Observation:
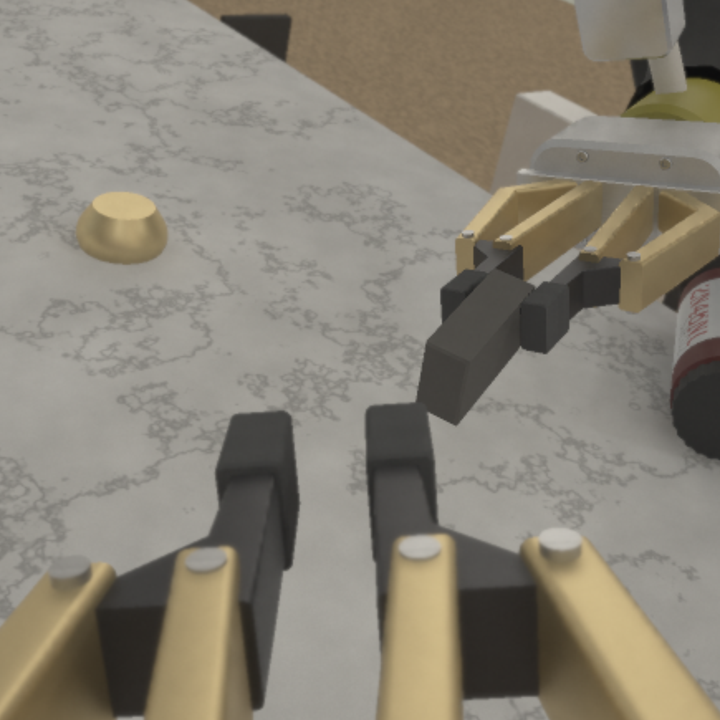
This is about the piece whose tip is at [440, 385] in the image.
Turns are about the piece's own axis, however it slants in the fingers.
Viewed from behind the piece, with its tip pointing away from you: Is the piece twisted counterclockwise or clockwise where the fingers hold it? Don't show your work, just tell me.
Counterclockwise

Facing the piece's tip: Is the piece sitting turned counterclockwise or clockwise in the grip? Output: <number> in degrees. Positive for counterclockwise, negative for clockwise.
-16

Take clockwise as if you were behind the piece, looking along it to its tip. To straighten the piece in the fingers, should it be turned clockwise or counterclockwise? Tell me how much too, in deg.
Clockwise, 16°
